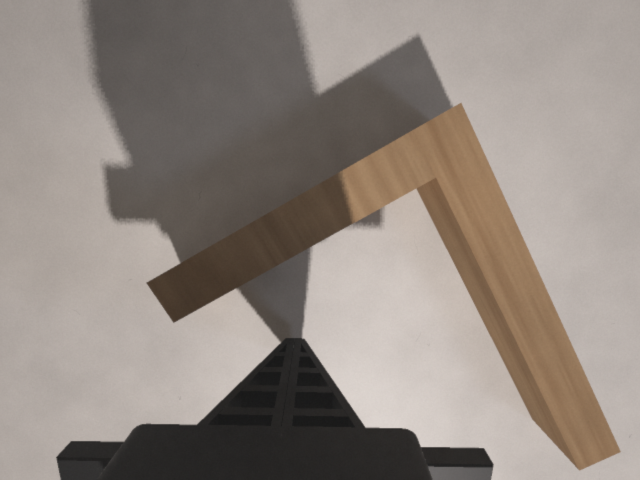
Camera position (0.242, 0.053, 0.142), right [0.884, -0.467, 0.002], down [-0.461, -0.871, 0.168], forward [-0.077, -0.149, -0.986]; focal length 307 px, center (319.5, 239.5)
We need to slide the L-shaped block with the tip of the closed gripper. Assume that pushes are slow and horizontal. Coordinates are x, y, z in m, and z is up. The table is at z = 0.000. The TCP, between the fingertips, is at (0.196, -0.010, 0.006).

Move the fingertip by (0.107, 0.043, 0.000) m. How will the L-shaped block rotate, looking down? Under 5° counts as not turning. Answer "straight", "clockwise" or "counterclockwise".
clockwise
